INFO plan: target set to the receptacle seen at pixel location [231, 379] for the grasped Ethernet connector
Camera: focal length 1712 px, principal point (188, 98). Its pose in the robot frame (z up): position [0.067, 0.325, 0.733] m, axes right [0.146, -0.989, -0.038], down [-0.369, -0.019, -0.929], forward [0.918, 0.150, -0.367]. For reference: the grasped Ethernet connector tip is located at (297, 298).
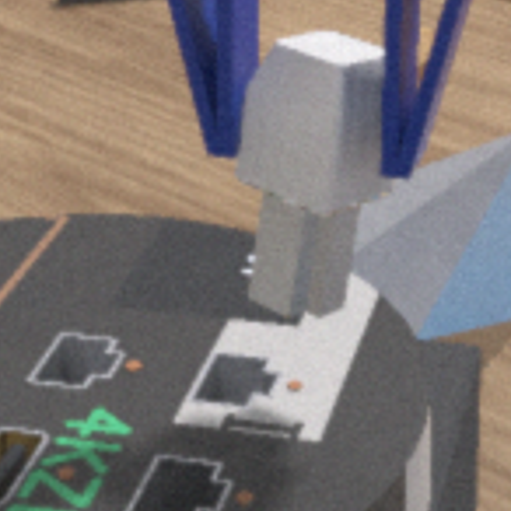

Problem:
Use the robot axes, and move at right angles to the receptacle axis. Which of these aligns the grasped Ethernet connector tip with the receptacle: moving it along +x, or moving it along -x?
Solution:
+x
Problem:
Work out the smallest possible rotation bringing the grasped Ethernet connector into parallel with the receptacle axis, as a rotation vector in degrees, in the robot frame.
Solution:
[-8, -5, 0]
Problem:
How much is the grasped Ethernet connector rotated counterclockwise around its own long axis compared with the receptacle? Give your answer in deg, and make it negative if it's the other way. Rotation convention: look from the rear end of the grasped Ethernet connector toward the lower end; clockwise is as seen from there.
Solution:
-25.9
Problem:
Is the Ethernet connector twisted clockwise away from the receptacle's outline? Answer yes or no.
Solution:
Yes
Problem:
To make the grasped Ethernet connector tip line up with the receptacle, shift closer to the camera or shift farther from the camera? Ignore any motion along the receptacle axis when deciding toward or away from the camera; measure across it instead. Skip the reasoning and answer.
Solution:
farther
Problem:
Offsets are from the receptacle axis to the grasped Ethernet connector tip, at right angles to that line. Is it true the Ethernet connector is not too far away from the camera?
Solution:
Yes
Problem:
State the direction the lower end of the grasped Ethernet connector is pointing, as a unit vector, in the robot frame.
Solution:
[-0.08, 0.14, -0.99]
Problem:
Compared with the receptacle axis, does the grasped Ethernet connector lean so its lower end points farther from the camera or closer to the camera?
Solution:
closer
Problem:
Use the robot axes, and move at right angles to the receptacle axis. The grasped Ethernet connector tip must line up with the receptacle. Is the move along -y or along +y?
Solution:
+y
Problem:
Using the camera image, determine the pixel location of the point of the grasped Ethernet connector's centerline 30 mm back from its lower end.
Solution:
(331, 70)
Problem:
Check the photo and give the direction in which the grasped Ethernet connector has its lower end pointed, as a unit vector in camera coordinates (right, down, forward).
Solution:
[-0.11, 0.94, 0.31]
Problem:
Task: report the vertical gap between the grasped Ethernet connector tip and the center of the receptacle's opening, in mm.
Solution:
15.4 mm
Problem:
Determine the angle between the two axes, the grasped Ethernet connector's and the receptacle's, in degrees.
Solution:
9.4°
